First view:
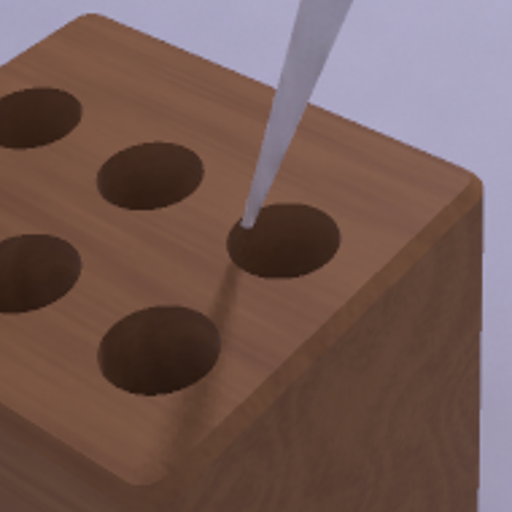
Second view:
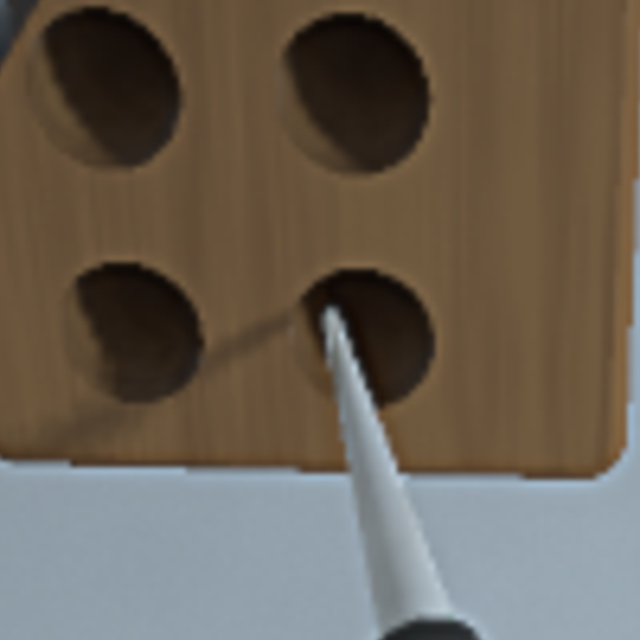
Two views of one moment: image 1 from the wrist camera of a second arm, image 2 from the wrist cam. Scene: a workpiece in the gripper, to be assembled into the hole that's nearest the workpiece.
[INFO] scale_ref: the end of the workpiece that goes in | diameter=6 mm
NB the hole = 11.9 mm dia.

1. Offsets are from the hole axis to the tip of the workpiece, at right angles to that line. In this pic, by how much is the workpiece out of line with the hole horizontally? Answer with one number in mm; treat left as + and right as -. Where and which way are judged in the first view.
+3.6 mm
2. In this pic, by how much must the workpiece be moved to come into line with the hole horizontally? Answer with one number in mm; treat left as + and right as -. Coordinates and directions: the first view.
-3.6 mm
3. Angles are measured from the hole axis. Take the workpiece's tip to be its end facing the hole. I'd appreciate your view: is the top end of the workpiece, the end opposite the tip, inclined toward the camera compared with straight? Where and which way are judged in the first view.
No
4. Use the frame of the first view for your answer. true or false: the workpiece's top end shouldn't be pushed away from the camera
true
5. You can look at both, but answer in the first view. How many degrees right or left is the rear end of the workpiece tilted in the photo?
20° right.
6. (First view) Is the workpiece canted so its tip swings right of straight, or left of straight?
Left
